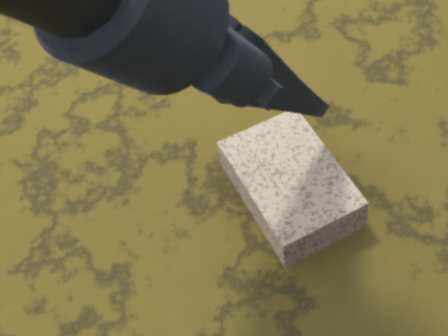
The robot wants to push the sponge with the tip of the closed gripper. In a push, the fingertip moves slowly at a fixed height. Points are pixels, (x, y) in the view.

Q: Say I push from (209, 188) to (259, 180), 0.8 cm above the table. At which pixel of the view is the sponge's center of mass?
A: (290, 183)

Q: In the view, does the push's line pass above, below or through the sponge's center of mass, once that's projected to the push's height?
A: Above it

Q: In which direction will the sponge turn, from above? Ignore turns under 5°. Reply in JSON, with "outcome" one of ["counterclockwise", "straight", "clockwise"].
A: {"outcome": "clockwise"}
